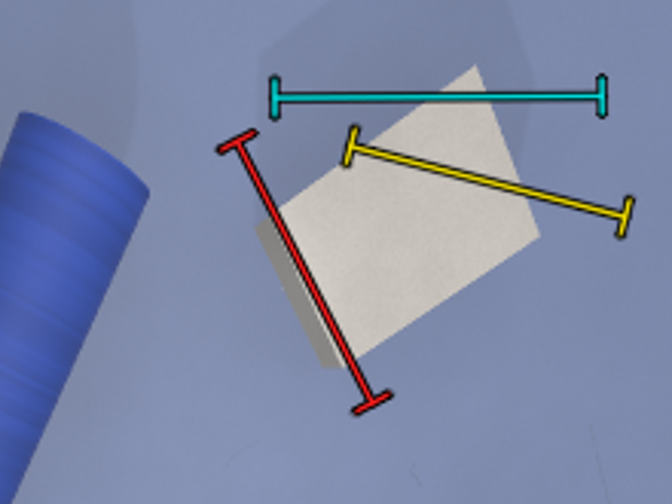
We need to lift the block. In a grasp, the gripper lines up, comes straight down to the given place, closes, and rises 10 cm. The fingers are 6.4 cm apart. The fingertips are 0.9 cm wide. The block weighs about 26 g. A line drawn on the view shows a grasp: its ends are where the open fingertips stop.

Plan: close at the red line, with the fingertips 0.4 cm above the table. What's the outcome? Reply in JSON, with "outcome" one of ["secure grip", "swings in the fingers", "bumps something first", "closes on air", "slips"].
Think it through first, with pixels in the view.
Open fingertips: (237, 141) and (372, 403)
Way in: clear.
The fingers overlap it by 1.4 cm from their tips.
Width at the pads: 3.4 cm
Once gripped, the pads press on it head-on.
Weight: about 26 g
Center of mass: (391, 232), 1.9 cm horizontally from the middle of where it's gripped
The pads can hold that.
Answer: {"outcome": "secure grip"}
